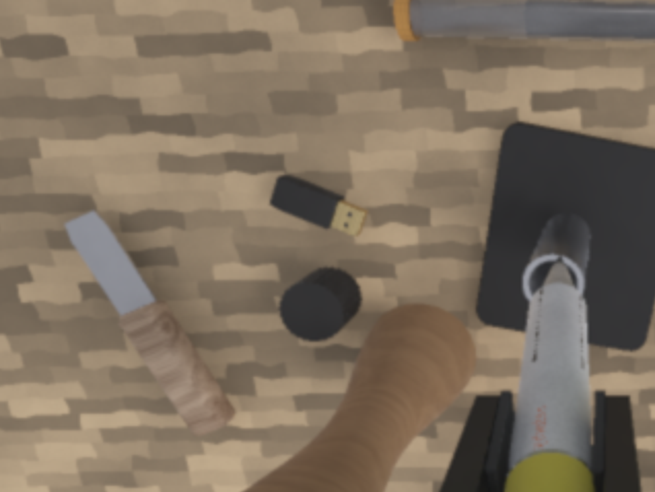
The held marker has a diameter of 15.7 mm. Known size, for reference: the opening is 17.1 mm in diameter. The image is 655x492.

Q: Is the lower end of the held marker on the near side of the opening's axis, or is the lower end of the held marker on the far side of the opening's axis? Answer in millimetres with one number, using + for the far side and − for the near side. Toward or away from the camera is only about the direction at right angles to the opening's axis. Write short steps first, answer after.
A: Leading end at (559, 258), opening at (553, 283)
Gap along the axis ≈ 3.6 mm
Pushed straight in, it lands at (560, 255)
Its miss has a component of 29.4 px to the near side
Scale that way ≈ 2.77 px/mm
Offset = 29.4 / 2.77 = 10.6 mm
So: -10.6
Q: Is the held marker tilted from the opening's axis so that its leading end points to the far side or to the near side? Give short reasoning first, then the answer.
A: Leading end at (559, 258)
50 mm back along its center line: (556, 330)
If it were straight, that would be at (543, 315)
The difference has a component of 11.7 px to the far side
At about 3.56 px/mm, that's 11.7 / 3.56 = 3.3 mm
Its rear end leans asin(3.3 / 50) = 4° that way, so its leading end points to the near side
So: Near side
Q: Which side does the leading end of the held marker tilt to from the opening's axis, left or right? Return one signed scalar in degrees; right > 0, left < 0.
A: -5
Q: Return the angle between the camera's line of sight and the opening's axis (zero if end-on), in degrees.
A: 20°
